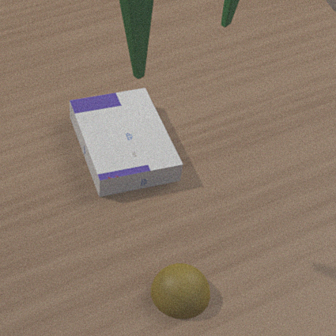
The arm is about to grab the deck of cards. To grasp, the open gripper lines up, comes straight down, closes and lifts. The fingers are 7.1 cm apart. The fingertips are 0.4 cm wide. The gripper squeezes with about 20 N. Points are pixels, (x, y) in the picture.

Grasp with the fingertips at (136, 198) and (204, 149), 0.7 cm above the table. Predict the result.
It slips out as the fingers close.
